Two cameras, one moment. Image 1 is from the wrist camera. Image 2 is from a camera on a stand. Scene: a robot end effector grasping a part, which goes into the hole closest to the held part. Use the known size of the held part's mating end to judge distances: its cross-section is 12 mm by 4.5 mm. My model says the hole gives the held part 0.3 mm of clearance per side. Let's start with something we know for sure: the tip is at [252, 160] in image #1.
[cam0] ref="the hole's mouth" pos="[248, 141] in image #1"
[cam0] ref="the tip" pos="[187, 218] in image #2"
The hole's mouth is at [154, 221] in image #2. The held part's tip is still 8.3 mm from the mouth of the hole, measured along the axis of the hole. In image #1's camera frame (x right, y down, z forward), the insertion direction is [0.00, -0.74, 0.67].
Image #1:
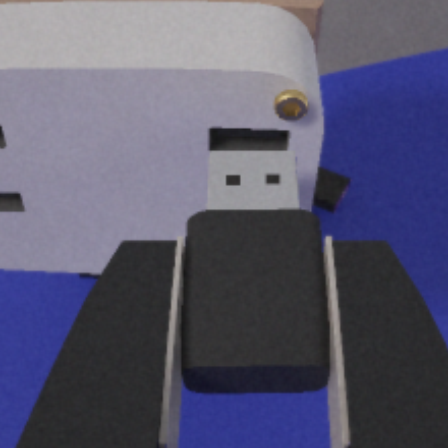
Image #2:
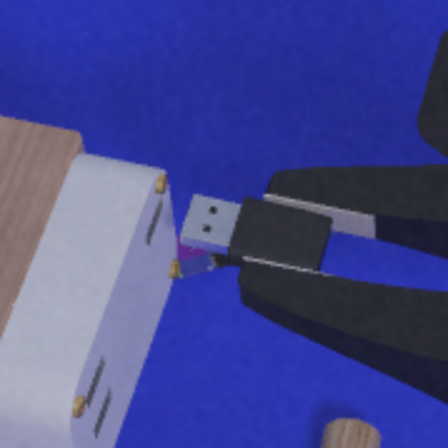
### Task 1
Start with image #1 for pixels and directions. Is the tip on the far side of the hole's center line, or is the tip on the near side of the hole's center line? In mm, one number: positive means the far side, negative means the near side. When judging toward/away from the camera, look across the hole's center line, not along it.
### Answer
-3.6
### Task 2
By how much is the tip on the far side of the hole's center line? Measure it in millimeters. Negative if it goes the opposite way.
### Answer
-3.6
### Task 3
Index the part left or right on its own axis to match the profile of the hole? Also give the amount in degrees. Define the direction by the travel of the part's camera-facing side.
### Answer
3° right
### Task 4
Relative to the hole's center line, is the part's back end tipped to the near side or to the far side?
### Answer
Far side
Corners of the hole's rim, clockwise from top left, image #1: [208, 127], [290, 130], [287, 154], [208, 151]
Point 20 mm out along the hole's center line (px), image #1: [247, 239]
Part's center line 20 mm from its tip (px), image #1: [254, 278]
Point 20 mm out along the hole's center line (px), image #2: [234, 238]
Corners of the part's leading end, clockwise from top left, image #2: [193, 193], [194, 202], [180, 244], [180, 235]
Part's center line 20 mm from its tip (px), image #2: [268, 237]
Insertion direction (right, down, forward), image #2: [-0.97, -0.21, 0.14]
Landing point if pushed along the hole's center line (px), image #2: [153, 211]
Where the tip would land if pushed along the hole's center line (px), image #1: [252, 123]
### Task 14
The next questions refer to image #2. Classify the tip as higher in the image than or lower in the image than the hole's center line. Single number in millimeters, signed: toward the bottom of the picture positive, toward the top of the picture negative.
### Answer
-2.3
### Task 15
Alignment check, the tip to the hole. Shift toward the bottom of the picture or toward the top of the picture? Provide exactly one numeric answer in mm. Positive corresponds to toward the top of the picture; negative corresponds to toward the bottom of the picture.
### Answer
-2.3
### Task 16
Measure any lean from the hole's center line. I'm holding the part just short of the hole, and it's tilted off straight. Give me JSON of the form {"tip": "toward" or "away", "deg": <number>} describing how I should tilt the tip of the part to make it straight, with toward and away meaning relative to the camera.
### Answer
{"tip": "away", "deg": 4}
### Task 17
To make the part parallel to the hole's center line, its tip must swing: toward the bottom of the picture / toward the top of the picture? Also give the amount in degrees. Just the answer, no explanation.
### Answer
1° down
